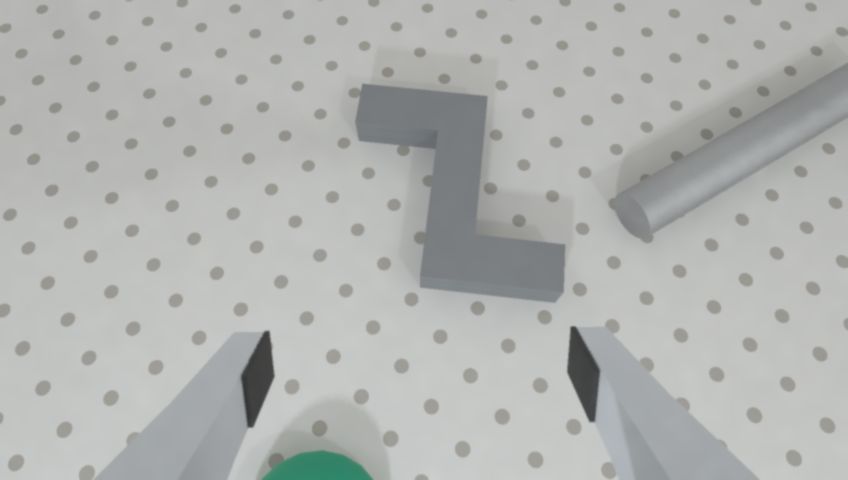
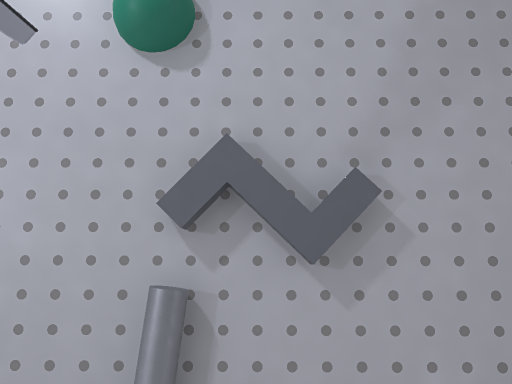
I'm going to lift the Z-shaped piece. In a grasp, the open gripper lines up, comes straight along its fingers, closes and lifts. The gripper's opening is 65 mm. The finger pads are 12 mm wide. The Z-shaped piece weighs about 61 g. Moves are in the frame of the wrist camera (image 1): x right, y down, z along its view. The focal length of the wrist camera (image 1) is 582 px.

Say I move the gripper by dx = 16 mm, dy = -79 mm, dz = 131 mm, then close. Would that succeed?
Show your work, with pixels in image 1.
Open fingertips: (385, 117) and (530, 116)
Their height above the table: 34 mm
Way in: clear.
Between the pads: nothing. They close 16 mm short of it.
Answer: No

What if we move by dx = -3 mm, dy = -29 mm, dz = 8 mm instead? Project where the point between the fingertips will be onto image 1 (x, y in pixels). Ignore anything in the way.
(407, 219)

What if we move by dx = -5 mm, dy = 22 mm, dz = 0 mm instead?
(397, 450)

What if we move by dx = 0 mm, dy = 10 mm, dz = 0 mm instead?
(420, 396)

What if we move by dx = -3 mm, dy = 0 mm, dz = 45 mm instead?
(410, 322)
